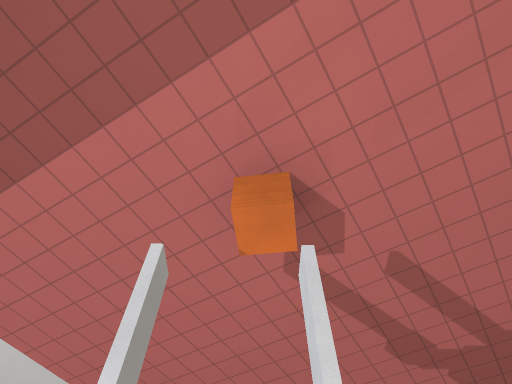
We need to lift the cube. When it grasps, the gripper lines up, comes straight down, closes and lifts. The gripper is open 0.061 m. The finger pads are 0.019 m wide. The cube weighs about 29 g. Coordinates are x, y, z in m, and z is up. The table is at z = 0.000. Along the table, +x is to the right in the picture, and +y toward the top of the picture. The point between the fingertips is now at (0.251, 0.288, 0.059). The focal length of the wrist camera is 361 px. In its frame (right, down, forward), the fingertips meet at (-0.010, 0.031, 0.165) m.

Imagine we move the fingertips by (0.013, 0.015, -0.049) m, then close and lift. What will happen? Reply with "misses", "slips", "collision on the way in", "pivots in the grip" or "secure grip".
secure grip

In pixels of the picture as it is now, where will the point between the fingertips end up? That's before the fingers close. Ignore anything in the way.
(261, 177)

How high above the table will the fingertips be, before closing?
0.009 m

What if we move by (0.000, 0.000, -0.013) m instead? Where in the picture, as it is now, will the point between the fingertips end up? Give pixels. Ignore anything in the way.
(234, 241)

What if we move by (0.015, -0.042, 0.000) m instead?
(265, 319)

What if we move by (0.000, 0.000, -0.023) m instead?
(235, 227)
